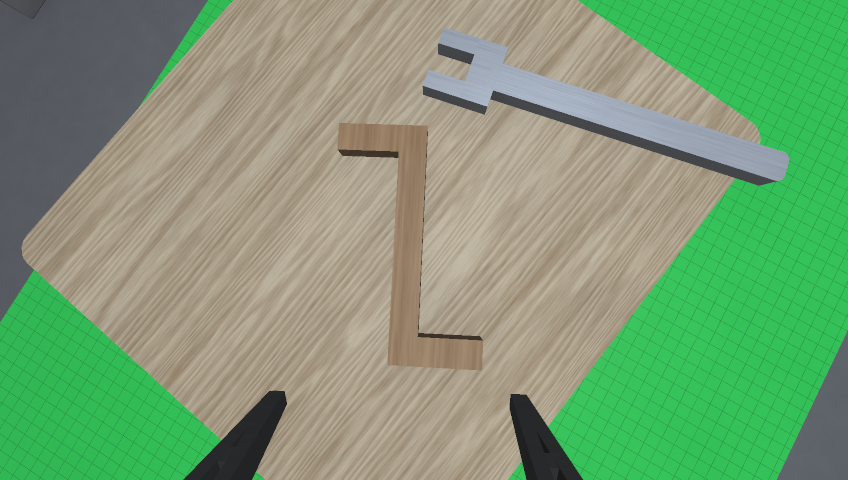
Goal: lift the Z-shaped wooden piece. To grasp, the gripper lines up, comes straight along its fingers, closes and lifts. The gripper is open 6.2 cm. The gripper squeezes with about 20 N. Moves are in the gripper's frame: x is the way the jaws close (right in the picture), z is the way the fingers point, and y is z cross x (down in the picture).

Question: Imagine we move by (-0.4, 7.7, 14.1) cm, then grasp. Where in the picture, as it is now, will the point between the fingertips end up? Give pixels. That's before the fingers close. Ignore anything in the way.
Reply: (414, 328)

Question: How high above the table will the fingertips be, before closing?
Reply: -2.3 cm

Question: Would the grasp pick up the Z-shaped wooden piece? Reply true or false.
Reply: false
